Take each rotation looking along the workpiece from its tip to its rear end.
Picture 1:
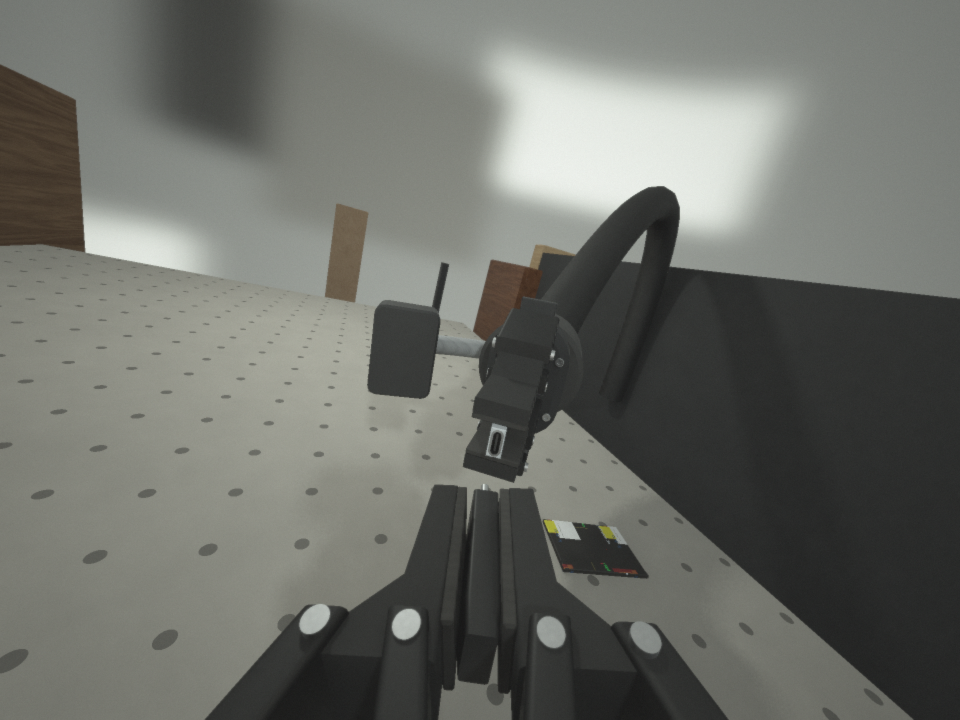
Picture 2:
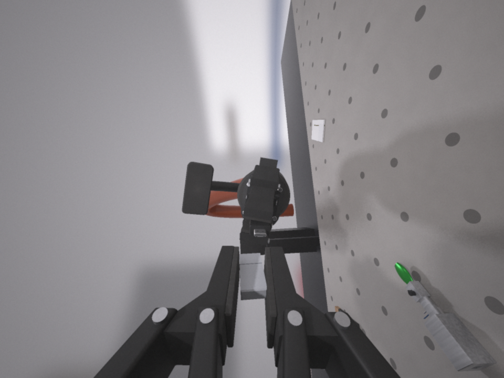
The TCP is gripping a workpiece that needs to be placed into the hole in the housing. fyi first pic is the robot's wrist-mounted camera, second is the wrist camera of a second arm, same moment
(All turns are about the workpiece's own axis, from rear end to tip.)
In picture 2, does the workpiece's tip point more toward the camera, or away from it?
Toward

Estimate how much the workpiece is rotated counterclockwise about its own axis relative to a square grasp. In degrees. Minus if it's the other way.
7
